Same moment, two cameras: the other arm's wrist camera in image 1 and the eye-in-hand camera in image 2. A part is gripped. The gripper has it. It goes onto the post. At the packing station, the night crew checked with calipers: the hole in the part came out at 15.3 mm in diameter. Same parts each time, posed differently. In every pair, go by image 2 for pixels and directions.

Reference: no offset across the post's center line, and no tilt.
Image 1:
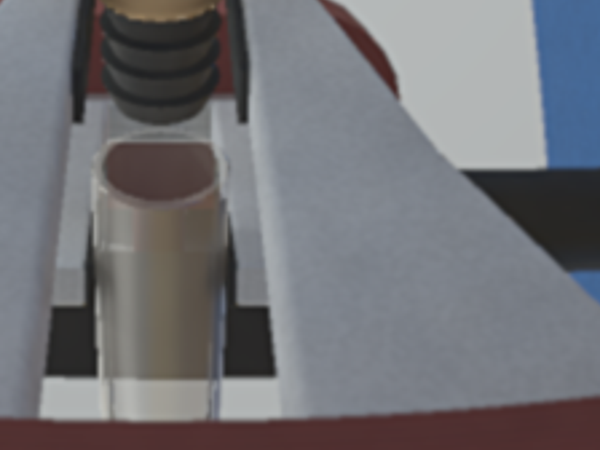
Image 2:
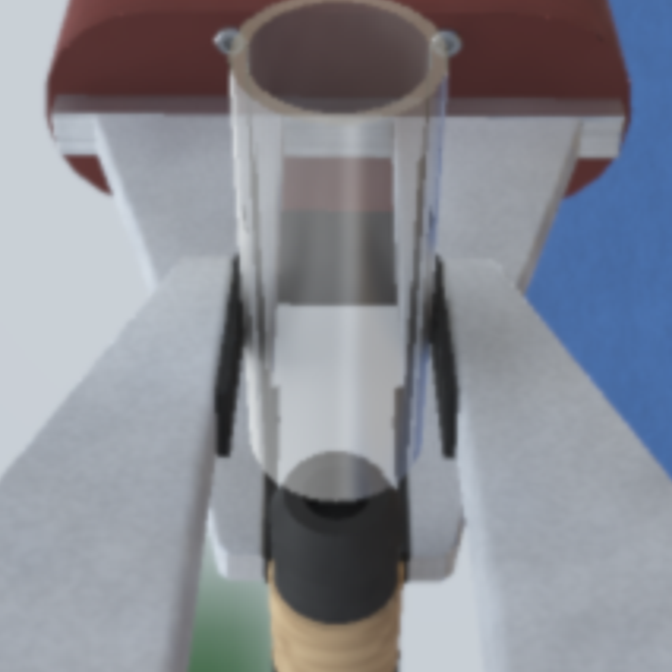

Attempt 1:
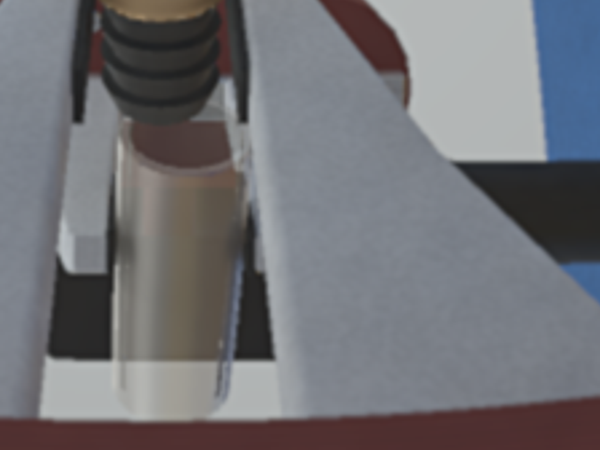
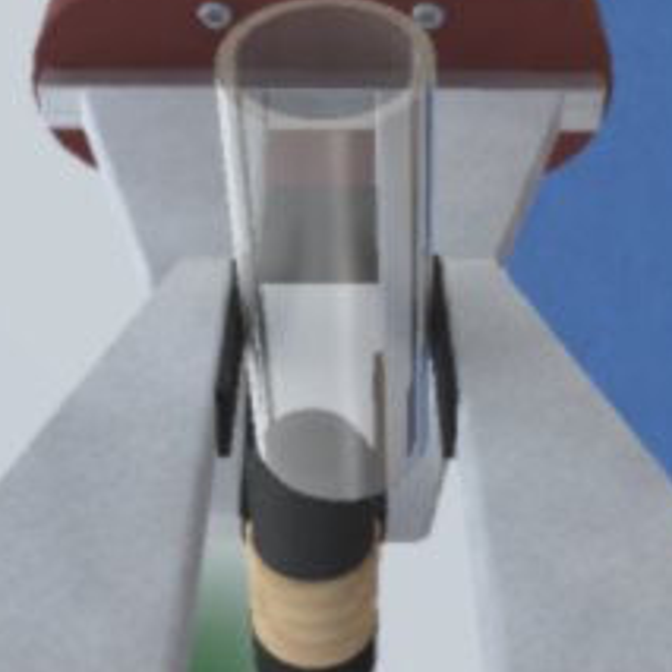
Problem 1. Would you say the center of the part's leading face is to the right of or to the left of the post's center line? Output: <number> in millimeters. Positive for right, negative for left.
3.3
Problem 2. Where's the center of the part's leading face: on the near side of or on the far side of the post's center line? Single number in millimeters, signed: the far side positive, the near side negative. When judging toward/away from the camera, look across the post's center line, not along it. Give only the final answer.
-4.3
